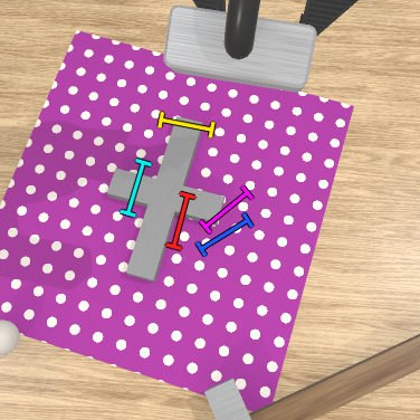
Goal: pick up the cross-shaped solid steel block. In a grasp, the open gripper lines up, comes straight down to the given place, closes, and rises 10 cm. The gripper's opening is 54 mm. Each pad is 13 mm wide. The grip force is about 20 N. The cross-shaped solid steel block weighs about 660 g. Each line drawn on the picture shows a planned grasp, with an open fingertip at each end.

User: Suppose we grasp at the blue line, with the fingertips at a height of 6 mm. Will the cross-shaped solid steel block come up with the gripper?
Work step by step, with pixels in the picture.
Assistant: Open fingertips: [201, 249] and [247, 220]
Way in: clear.
Between the pads: nothing. They close 7 mm to the side of it.
Answer: No.
